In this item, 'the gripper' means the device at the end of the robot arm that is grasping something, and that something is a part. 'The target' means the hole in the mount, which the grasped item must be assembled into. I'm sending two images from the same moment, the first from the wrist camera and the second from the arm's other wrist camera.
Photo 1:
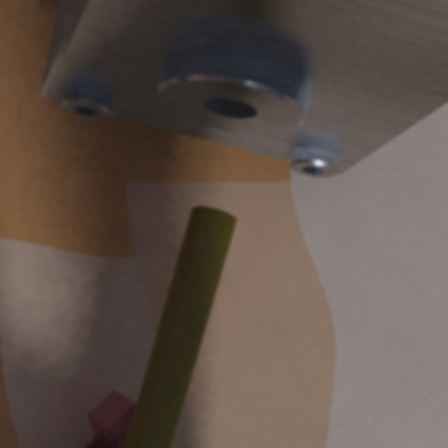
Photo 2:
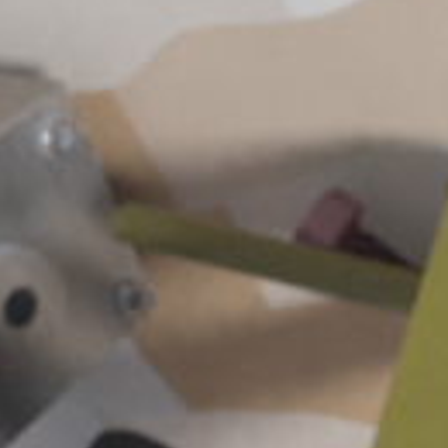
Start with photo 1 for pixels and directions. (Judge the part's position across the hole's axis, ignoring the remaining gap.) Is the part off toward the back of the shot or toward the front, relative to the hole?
Toward the back
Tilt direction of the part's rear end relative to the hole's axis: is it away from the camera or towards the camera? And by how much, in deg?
towards, 1°
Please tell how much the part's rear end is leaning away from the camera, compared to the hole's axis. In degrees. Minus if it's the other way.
-1
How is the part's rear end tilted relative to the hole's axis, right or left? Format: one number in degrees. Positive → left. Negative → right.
+4
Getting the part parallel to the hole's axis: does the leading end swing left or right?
left
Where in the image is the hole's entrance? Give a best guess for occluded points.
[230, 108]
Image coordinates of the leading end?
[214, 214]
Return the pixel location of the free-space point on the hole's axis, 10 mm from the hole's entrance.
[210, 200]
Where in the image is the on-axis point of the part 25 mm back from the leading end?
[156, 416]
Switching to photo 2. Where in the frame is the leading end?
[126, 223]
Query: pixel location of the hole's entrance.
[20, 307]
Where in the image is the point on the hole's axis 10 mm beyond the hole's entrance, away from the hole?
[74, 320]
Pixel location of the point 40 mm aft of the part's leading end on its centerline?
[371, 284]
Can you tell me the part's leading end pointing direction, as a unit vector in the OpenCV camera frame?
[-0.88, -0.20, 0.42]
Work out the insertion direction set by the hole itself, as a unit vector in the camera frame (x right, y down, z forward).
[-0.87, -0.15, 0.46]
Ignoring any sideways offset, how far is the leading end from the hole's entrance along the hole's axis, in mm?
7.2 mm
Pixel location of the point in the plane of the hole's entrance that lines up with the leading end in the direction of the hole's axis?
[88, 216]
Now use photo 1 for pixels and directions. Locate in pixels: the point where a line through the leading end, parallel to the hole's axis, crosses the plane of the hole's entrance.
[227, 154]
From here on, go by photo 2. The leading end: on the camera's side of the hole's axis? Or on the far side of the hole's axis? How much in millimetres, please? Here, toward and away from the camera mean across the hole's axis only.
far side, 8.0 mm
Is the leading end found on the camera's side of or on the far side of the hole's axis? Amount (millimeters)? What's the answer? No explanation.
far side, 8.0 mm
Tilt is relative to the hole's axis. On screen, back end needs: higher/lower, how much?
Higher, 2°
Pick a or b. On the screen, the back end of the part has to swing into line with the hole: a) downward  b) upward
b
